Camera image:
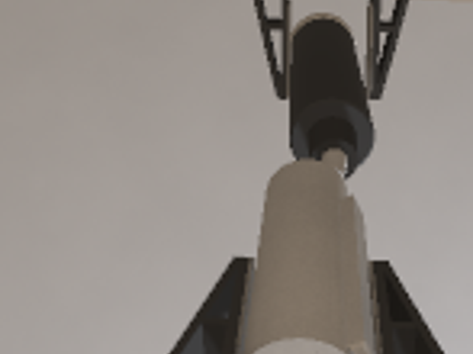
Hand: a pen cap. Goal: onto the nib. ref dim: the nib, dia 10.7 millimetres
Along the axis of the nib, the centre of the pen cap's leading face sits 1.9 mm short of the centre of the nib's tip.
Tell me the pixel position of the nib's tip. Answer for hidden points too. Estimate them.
(336, 176)
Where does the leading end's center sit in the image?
(307, 195)
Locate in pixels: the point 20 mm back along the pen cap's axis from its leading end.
(304, 251)
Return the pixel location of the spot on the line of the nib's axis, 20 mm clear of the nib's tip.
(341, 233)
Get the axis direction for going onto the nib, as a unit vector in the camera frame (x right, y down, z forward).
[-0.03, -0.29, 0.96]
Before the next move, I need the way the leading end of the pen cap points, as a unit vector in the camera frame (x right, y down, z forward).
[0.00, -0.26, 0.97]
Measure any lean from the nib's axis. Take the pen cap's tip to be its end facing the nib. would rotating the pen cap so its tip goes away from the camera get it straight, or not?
no
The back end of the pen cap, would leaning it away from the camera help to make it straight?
Yes
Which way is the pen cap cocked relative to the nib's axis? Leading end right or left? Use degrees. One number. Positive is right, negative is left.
2
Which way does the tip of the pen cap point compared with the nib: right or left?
Right
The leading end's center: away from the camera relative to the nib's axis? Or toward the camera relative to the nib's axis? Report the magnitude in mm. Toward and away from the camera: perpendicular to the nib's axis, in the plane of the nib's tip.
away, 3 mm
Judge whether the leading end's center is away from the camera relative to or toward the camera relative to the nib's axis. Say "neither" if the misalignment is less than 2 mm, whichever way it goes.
away
